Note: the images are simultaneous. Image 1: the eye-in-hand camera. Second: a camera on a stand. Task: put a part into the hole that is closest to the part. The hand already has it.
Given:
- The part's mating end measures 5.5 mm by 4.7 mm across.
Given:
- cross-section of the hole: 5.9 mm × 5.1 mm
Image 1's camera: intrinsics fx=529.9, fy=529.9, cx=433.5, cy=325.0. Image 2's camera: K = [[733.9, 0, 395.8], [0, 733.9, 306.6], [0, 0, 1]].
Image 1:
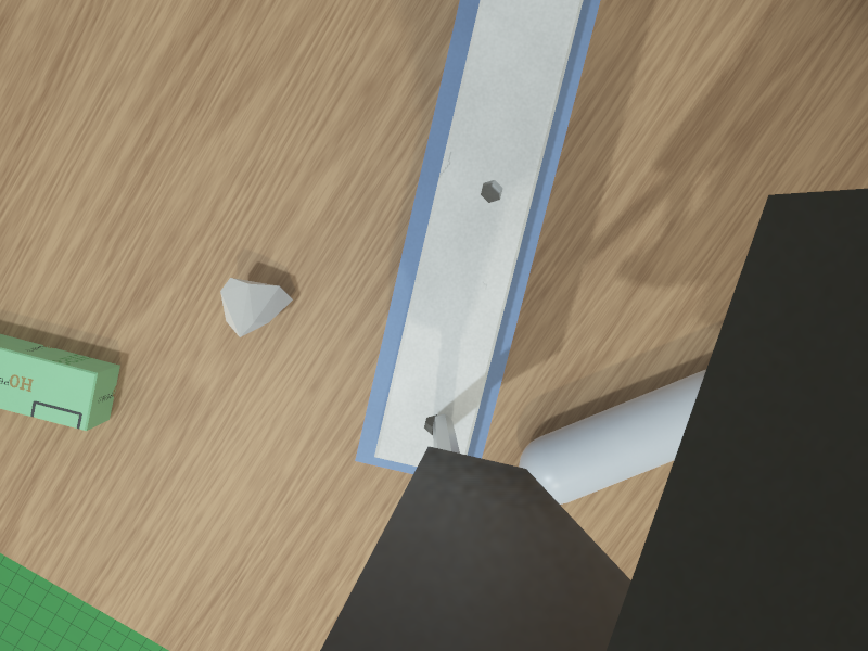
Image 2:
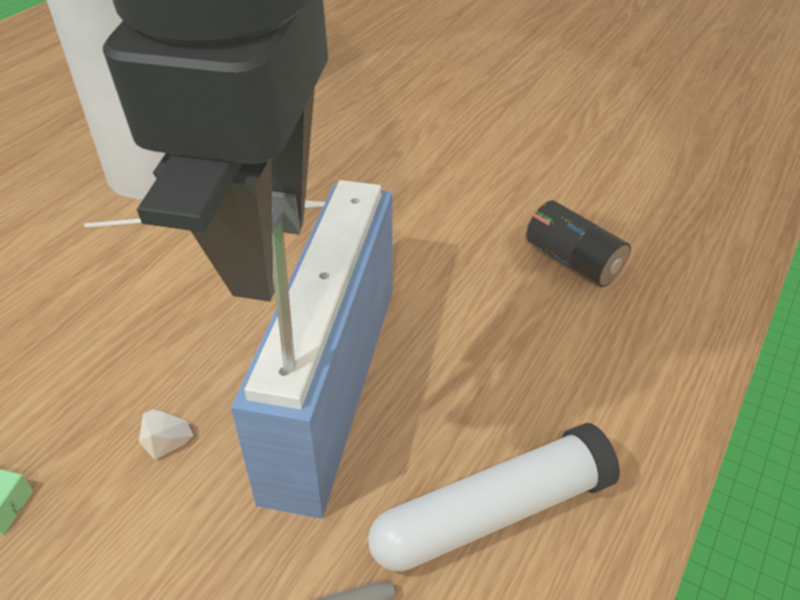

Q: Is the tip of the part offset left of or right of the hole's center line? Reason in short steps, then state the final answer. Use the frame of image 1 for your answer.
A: Tip at (442, 423), hole at (434, 425)
Gap along the axis ≈ 1.4 mm
Pushed straight in, it lands at (442, 421)
Its miss has a component of 8.0 px right
Scale that way ≈ 3.77 px/mm
Offset = 8.0 / 3.77 = 2.1 mm
=> right

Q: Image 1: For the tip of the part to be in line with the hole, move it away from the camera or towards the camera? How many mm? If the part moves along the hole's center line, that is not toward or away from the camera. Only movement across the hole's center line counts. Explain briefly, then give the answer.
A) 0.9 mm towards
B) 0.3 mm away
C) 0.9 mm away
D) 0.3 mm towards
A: Image 1: tip at (442, 423), hole at (434, 425)
Image 2: tip at (289, 367), hole at (284, 371)
Let g be the gap along the axis, d the offset away from image 1's camera, and s the offset to the right in image 1
s ≈ 2.1 mm
In image 1 it looks -0.5 mm out along the axis: 0.31 g + 0.95 d - 0.02 s = -0.5
In image 2 it looks 1.3 mm out along the axis: 0.66 g - 0.74 d - 0.15 s = 1.3
Solving: g = 1.4 mm, d = -0.9 mm
=> C

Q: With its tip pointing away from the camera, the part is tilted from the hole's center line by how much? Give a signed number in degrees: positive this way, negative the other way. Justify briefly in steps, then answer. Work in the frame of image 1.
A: Tip at (442, 423)
20 mm back along its center line: (445, 442)
If it were straight, that would be at (443, 451)
The difference has a component of 8.6 px towards the camera
At about 4.29 px/mm, that's 8.6 / 4.29 = 2.0 mm
Its tail end leans asin(2.0 / 20) = 6° that way, so its tip points away from the camera
=> 6

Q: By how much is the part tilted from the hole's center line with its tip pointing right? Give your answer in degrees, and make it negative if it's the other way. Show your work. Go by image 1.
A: Tip at (442, 423)
20 mm back along its center line: (445, 442)
If it were straight, that would be at (443, 451)
The difference has a component of 1.9 px right
At about 4.45 px/mm, that's 1.9 / 4.45 = 0.4 mm
Its tail end leans asin(0.4 / 20) = 1° that way, so its tip points left
=> -1
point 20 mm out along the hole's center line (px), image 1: (433, 452)
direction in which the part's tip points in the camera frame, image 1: [-0.01, -0.03, 1.00]
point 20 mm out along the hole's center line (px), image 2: (279, 339)
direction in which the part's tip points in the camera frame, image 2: [-0.02, 0.78, 0.63]
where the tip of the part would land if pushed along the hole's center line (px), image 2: (289, 369)
